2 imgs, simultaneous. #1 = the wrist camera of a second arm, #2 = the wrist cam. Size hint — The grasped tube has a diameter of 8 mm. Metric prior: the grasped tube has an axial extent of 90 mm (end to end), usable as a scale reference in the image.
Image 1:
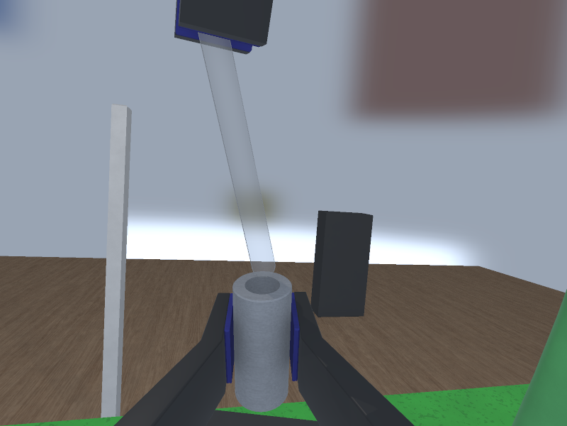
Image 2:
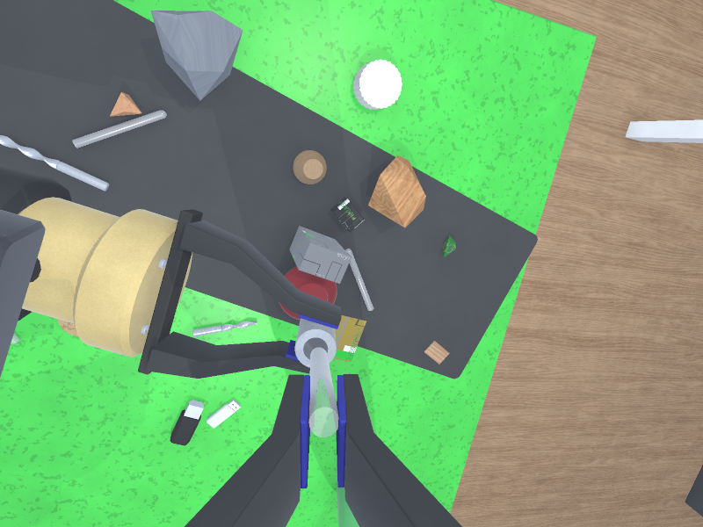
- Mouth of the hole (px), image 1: x=262, y=284
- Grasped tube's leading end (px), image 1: x=265, y=275
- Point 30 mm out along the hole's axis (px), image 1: x=263, y=199
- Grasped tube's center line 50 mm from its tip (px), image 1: x=234, y=128
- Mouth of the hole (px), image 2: x=315, y=349
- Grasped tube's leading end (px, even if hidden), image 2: x=318, y=354
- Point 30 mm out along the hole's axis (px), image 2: x=313, y=376
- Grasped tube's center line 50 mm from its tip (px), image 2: x=320, y=381
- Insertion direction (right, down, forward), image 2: [-0.06, -0.17, 0.98]
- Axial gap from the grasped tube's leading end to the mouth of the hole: 2.4 mm
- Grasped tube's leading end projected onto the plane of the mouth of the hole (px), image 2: x=318, y=352
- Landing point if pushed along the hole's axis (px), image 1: x=265, y=281

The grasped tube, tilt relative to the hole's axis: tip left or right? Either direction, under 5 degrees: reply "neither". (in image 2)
neither

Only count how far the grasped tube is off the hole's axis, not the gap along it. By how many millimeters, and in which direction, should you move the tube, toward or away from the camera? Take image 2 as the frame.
1.5 mm toward the camera

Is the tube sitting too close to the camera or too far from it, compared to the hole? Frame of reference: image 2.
Too far

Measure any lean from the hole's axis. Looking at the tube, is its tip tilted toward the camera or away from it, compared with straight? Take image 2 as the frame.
away

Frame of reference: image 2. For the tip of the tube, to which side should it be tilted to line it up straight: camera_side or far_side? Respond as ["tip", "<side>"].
["tip", "camera_side"]
